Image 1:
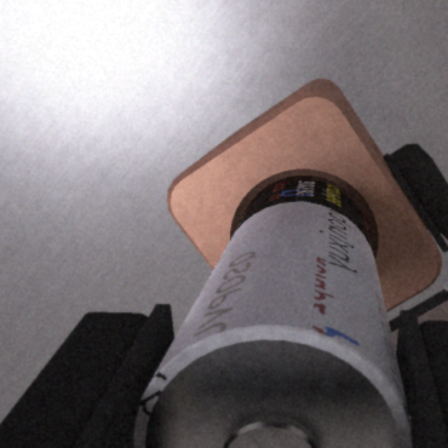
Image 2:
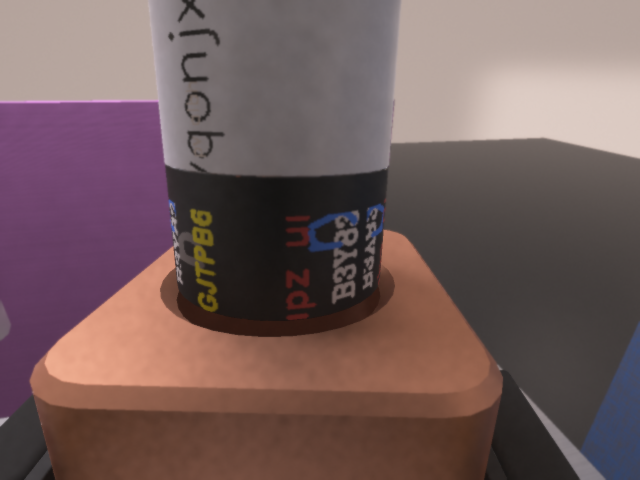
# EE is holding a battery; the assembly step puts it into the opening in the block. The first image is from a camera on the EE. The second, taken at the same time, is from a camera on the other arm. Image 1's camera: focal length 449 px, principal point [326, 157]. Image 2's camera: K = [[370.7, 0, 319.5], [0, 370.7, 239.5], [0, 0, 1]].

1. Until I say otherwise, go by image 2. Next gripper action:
It's lined up and straight, so slide it straight in.
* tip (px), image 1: [304, 241]
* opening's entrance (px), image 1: [304, 241]
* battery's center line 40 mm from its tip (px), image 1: [283, 379]
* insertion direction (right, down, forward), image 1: [0.01, -0.21, 0.98]
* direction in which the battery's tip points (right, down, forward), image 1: [0.01, -0.21, 0.98]
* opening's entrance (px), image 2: [281, 274]
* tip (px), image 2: [281, 273]
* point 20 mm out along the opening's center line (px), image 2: [279, 117]
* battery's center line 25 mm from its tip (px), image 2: [279, 68]
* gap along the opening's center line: 0.2 mm
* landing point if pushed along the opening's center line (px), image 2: [281, 274]
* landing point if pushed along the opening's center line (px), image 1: [304, 240]
